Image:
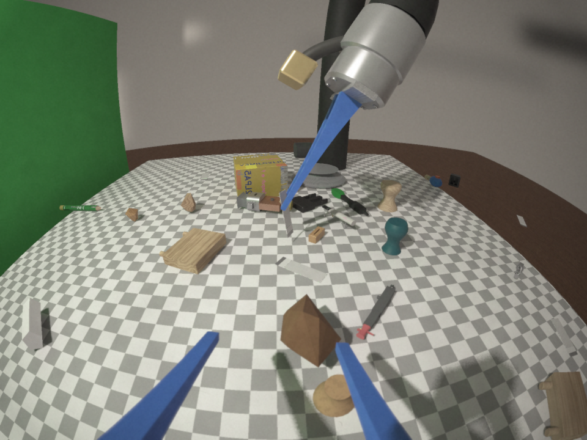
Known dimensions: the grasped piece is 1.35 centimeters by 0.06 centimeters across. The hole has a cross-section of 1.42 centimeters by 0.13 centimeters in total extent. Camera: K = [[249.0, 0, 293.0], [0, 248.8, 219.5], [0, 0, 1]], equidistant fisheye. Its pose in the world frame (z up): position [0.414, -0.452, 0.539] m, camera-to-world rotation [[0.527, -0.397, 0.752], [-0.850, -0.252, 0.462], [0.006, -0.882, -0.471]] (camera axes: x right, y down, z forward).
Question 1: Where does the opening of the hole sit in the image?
[317, 231]
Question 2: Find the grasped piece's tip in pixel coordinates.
[290, 234]
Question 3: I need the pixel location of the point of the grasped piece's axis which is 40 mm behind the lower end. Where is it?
[283, 198]
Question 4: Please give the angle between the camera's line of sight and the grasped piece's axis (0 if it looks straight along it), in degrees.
65°
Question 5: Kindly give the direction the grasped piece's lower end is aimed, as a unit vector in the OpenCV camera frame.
[0.16, 0.91, 0.38]
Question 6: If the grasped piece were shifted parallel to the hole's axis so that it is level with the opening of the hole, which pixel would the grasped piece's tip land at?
[290, 235]
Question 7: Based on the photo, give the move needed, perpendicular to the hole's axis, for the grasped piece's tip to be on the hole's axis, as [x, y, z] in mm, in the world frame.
[21.8, -19.7, 0.0]
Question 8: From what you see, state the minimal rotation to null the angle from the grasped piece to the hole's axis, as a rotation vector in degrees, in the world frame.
[11, 0, 0]
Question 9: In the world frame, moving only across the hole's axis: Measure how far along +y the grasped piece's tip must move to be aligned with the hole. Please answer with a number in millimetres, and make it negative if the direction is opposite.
-19.7
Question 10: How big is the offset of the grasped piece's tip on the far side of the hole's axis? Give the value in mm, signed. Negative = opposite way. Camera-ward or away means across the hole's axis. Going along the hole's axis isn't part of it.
-9.6
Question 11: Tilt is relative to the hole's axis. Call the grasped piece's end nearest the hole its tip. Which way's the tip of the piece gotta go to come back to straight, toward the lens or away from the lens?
Away
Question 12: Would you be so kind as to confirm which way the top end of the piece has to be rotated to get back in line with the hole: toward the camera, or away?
Toward
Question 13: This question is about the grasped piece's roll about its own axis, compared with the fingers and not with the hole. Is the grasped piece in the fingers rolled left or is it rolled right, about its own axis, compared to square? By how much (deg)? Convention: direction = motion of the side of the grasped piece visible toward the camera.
Hard to tell from this view: somewhere between 49° left and 13° left. A closer look or another angle would help.
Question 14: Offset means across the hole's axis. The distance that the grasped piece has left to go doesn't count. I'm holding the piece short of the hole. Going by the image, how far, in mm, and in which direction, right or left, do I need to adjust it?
27.7 mm, right
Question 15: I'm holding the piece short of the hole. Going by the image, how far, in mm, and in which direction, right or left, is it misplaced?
27.7 mm, left
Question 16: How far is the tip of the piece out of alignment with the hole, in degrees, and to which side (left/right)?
10 degrees, right
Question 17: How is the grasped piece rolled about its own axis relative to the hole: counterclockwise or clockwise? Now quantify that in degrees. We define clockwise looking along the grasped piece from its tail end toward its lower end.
Unclear from this view: somewhere between 20° clockwise and 16° counterclockwise. I'd look again from closer, or from another side.
